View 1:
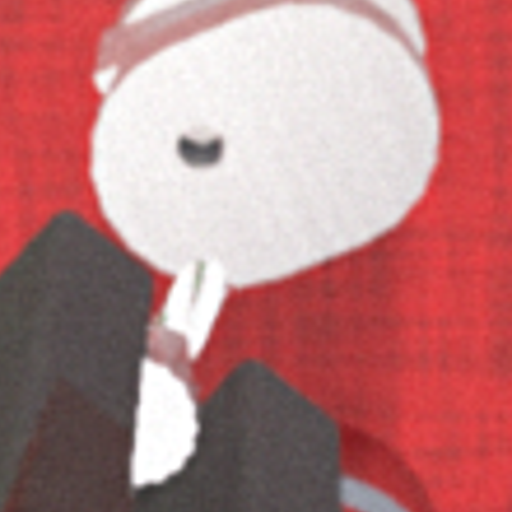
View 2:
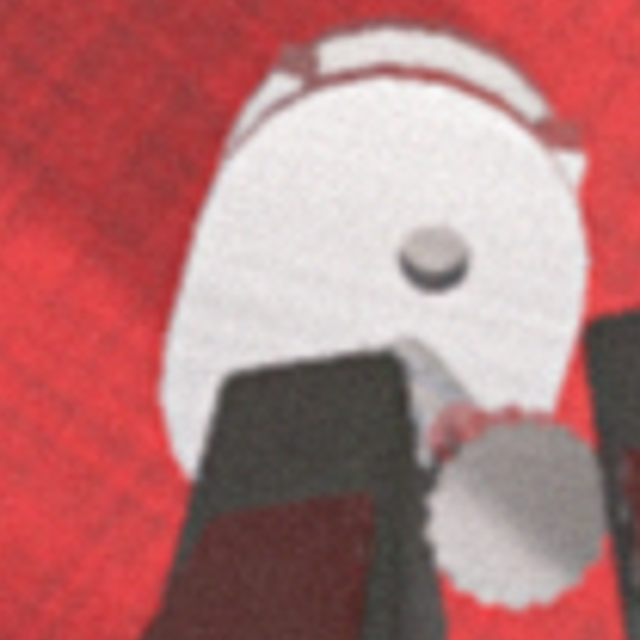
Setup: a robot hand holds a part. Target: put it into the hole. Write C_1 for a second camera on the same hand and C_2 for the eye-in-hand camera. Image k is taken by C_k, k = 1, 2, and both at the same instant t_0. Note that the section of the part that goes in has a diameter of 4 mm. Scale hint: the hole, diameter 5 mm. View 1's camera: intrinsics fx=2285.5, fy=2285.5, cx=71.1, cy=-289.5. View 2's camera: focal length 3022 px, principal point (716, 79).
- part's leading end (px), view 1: (206, 279)
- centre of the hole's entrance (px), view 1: (200, 147)
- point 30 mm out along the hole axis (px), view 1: (191, 292)
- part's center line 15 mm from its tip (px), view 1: (172, 341)
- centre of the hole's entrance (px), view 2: (434, 259)
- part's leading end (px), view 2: (404, 365)
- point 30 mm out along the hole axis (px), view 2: (431, 385)
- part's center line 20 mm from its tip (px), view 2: (475, 454)
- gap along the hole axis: 25 mm
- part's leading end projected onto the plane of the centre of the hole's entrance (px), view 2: (410, 261)
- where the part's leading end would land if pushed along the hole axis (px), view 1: (212, 158)

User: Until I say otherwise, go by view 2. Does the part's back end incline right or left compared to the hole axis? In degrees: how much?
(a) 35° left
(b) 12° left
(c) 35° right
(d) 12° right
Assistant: d

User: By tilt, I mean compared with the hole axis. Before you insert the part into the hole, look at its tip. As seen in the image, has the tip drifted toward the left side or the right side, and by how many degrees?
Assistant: The left side, 12 degrees

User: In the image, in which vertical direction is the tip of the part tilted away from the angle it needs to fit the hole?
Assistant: Down

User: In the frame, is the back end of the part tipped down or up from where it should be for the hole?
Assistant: up

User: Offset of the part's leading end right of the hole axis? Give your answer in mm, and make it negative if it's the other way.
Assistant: -2

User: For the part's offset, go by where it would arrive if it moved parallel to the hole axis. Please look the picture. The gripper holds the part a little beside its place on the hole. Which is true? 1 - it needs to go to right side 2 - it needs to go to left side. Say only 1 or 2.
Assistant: 1
